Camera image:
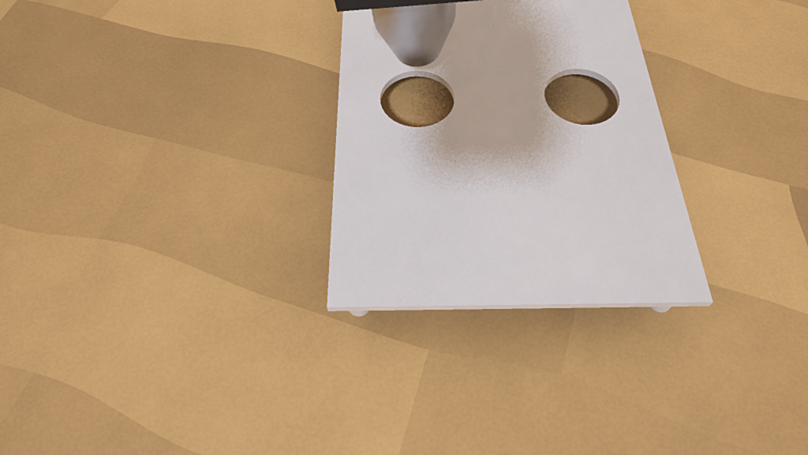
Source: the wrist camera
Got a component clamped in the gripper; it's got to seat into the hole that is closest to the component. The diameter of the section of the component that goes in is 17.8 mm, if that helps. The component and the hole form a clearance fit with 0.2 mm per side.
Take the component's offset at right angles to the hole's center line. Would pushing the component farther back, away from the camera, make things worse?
Yes
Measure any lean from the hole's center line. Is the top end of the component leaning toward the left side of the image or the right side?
Left side
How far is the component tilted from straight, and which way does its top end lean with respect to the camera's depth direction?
5 degrees, top end toward the camera
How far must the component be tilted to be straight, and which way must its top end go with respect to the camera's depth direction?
5 degrees, top end away from the camera
